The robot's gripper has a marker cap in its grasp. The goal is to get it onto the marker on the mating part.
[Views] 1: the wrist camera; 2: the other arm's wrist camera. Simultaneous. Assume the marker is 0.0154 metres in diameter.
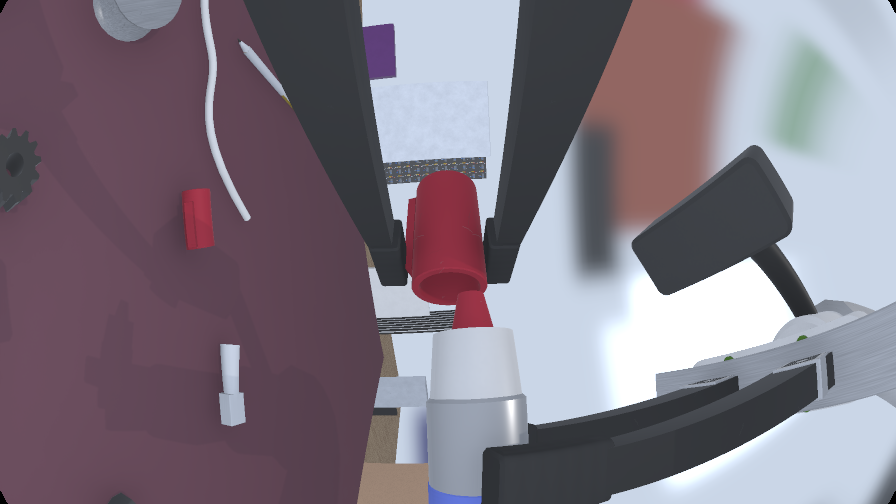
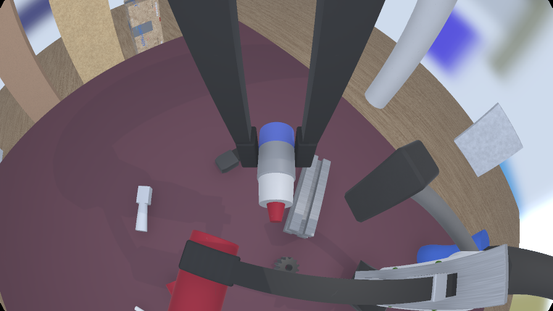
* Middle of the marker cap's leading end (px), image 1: [449, 288]
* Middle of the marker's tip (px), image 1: [470, 294]
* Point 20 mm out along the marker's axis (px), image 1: [464, 199]
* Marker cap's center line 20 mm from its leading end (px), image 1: [447, 229]
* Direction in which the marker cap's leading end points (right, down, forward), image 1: [0.02, 0.81, -0.59]
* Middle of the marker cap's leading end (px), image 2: [215, 238]
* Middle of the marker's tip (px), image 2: [275, 221]
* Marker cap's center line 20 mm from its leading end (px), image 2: [201, 284]
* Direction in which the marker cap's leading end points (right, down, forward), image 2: [0.22, -0.81, 0.54]
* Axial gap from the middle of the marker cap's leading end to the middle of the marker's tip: 8.3 mm
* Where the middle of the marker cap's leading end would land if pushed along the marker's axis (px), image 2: [217, 218]
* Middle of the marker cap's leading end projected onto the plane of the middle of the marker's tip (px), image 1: [450, 320]
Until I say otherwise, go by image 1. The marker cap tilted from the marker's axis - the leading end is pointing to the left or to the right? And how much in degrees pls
0°
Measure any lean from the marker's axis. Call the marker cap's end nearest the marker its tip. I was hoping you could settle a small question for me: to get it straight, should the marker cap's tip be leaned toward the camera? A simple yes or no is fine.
No
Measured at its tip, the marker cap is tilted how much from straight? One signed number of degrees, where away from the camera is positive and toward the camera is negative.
-12°
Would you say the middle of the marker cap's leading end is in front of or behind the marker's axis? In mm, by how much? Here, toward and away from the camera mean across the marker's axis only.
23.0 mm behind
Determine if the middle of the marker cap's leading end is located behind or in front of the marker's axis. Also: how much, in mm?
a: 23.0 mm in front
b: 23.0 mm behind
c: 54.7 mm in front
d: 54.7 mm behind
b
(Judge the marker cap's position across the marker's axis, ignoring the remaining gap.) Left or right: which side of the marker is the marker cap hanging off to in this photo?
left
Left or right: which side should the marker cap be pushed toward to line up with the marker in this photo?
right
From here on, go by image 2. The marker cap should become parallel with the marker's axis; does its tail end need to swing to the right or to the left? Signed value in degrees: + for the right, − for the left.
12
